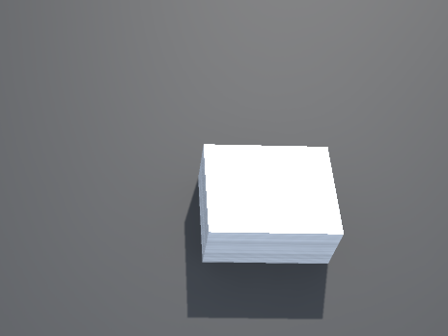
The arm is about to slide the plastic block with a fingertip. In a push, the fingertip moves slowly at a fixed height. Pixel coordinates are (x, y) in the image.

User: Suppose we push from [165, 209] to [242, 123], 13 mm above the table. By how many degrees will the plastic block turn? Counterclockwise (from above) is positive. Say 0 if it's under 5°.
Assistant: -33
